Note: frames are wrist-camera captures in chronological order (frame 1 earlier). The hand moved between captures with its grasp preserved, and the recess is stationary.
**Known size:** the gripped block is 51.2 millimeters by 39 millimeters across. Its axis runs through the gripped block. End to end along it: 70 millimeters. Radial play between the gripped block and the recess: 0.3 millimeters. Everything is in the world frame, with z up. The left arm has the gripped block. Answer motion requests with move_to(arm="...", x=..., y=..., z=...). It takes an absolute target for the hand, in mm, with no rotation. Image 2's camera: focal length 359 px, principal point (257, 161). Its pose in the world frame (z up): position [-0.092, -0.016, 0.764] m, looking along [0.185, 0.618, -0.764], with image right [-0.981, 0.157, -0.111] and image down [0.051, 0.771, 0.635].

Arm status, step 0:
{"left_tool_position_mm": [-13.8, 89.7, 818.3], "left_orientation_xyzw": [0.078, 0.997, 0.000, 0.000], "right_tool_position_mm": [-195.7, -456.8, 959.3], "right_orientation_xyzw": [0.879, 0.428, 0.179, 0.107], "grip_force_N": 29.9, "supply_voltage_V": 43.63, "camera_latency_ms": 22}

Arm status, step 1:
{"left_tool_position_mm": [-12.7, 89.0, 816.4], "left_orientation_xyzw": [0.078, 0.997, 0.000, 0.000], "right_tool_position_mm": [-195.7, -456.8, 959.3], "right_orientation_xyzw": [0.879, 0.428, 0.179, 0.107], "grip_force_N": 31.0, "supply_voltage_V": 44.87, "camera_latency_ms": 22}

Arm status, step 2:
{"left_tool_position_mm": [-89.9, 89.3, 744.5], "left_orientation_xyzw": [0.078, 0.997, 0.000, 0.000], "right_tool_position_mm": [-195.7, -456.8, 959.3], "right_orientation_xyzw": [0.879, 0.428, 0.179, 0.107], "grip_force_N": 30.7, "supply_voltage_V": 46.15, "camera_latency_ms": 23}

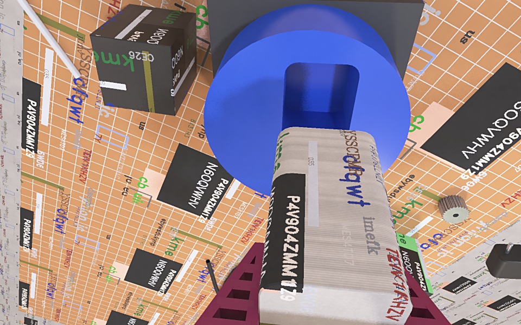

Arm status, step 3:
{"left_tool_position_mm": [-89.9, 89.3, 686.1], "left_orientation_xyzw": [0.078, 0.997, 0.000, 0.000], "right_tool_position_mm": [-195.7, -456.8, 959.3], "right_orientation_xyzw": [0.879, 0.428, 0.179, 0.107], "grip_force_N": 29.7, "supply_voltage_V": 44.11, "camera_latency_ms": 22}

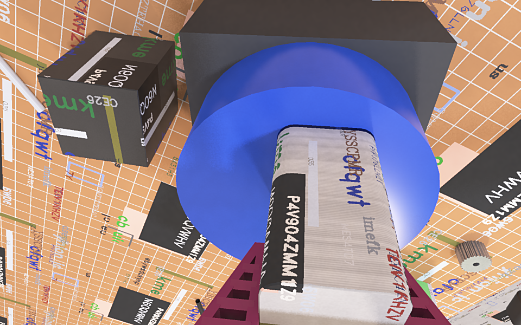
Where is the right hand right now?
[-195.7, -456.8, 959.3]
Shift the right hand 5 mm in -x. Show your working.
Now at [-195.7, -456.8, 959.3]
Move by [-5.0, 0.0, 0.0]
x: -195.7 - 5.0 = -200.7
y: -456.8 + 0.0 = -456.8
z: 959.3 + 0.0 = 959.3
So: move_to(arm="right", x=-200.7, y=-456.8, z=959.3)
